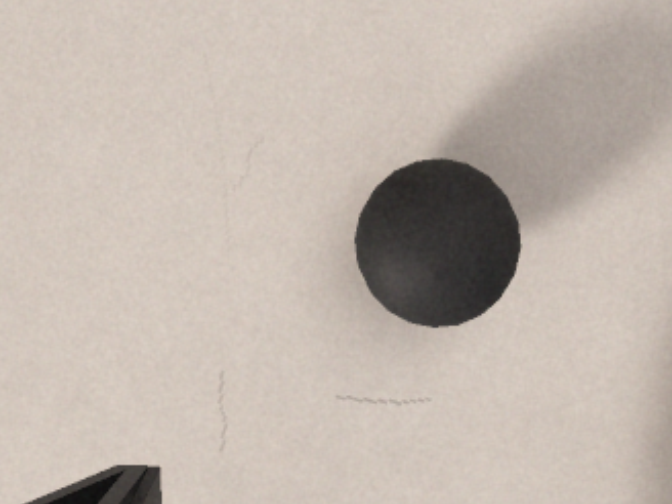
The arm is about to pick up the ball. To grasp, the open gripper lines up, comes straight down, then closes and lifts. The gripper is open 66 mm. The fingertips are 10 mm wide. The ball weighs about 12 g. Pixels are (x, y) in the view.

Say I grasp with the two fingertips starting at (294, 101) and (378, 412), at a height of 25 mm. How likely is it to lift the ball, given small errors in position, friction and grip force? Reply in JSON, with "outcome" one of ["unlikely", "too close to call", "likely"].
{"outcome": "unlikely"}
